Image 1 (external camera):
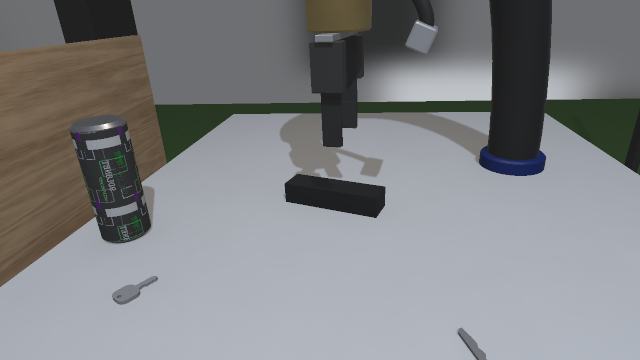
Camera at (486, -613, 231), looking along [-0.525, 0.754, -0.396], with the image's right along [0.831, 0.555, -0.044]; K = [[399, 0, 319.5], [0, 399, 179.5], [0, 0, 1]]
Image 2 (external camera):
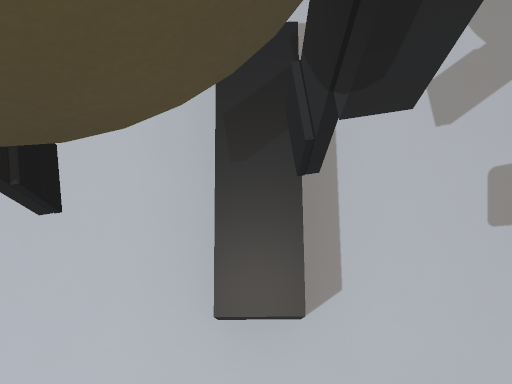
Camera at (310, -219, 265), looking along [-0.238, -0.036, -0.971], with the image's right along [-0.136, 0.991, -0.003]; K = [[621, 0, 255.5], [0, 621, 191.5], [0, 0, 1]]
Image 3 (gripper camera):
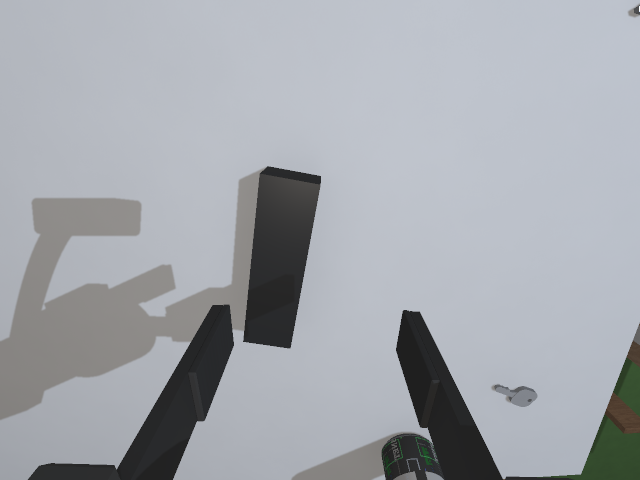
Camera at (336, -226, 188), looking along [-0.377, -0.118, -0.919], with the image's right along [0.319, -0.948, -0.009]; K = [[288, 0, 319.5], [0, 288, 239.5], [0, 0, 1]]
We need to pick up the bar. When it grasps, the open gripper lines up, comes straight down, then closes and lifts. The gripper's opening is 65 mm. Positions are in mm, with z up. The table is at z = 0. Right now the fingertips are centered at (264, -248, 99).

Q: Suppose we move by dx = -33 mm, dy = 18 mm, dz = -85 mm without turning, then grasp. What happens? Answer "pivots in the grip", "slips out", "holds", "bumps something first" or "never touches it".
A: holds

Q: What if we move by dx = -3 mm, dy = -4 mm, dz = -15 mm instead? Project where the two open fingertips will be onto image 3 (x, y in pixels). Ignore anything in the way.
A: (250, 310) and (396, 314)

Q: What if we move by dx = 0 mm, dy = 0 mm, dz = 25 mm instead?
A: (209, 377) and (418, 384)
